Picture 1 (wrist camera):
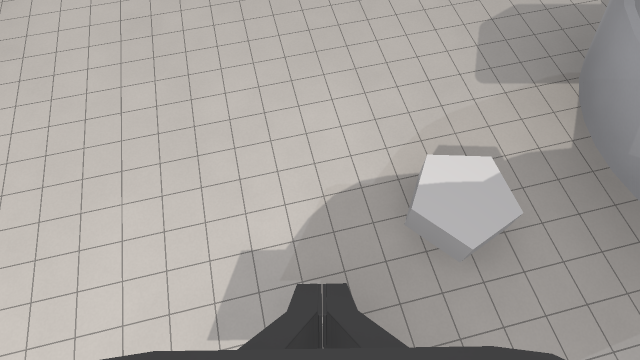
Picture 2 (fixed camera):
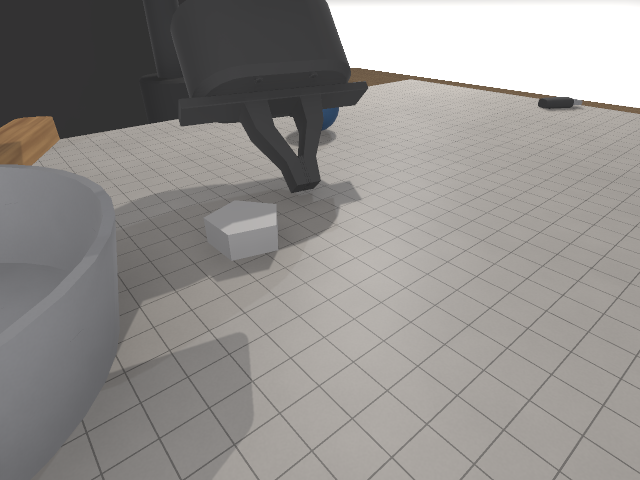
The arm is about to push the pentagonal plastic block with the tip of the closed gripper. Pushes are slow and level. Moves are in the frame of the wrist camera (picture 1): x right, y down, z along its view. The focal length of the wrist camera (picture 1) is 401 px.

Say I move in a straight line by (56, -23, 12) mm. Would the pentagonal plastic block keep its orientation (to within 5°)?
No.
